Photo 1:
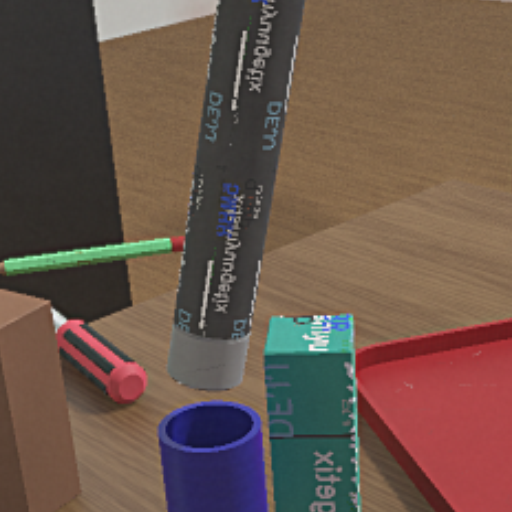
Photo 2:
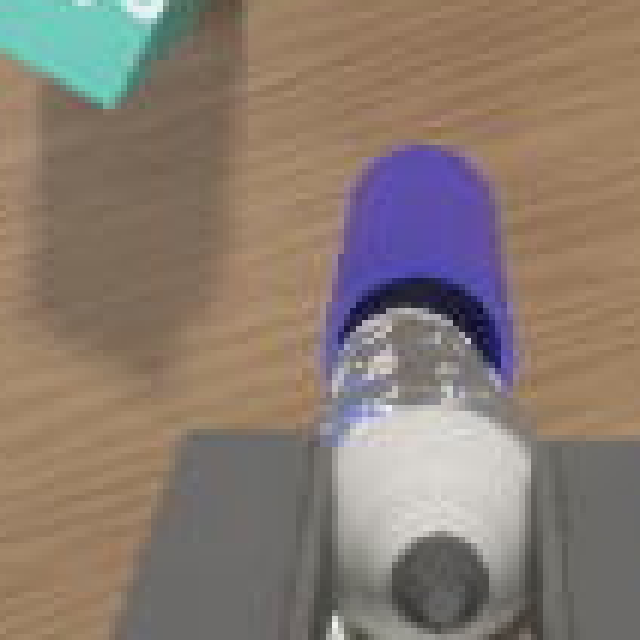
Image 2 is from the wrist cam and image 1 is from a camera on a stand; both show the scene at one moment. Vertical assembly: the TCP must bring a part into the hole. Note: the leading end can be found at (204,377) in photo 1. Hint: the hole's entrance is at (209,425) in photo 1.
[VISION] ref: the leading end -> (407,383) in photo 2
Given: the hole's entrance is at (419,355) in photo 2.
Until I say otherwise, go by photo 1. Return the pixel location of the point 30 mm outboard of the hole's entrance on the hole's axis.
(198,315)
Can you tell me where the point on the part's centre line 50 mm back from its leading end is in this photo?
(234,177)
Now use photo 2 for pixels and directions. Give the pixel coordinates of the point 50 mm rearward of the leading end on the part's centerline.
(414,424)
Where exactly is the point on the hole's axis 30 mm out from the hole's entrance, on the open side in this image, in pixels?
(417,432)
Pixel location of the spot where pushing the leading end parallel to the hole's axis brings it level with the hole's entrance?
(408,352)
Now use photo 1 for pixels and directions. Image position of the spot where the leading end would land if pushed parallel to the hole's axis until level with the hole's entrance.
(208,422)
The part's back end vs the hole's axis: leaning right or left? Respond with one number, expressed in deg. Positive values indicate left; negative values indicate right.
-13
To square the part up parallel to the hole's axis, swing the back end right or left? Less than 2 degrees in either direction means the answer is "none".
Left
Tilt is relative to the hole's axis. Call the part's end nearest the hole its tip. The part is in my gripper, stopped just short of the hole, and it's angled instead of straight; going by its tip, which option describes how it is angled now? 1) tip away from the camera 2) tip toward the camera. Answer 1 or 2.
2
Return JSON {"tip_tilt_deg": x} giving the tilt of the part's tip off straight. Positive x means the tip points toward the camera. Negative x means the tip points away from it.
{"tip_tilt_deg": 3}
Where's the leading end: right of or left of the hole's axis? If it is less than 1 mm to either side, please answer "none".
none
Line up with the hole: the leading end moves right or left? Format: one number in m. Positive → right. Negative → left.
0.0001
